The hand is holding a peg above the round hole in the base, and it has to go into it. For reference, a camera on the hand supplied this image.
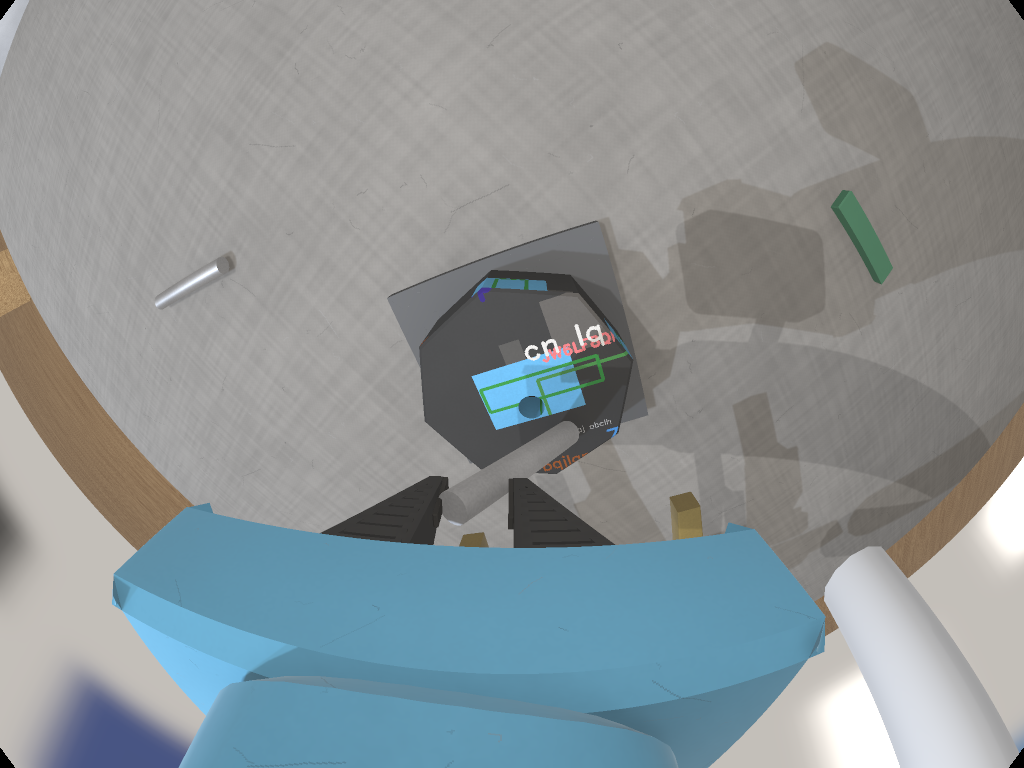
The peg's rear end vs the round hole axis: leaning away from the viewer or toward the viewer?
toward
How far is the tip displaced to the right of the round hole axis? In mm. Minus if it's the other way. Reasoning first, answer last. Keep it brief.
Tip at (567, 432), round hole at (531, 407)
Gap along the axis ≈ 2.9 mm
Pushed straight in, it lands at (567, 428)
Its miss has a component of 34.4 px to the right
Scale that way ≈ 2.5 px/mm
Offset = 34.4 / 2.5 = 13.8 mm
Answer: 13.8
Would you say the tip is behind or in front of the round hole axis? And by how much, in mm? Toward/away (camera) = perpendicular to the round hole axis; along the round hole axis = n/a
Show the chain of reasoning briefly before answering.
Tip at (567, 432), round hole at (531, 407)
Gap along the axis ≈ 2.9 mm
Pushed straight in, it lands at (567, 428)
Its miss has a component of 23.7 px away from the viewer
Scale that way ≈ 2.1 px/mm
Offset = 23.7 / 2.1 = 11.3 mm
Answer: 11.3 mm behind
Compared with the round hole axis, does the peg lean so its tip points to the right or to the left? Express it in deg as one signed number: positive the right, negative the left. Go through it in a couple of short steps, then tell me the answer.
Tip at (567, 432)
50 mm back along its center line: (495, 481)
If it were straight, that would be at (578, 527)
The difference has a component of 80.8 px to the left
At about 3.37 px/mm, that's 80.8 / 3.37 = 24.0 mm
Its rear end leans asin(24.0 / 50) = 29° that way, so its tip points to the right
Answer: 29
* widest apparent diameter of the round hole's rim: 26 px
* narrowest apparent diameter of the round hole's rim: 22 px
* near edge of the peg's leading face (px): (568, 421)
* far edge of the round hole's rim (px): (532, 418)
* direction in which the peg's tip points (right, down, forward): [0.54, -0.19, 0.82]
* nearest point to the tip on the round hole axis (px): (531, 411)
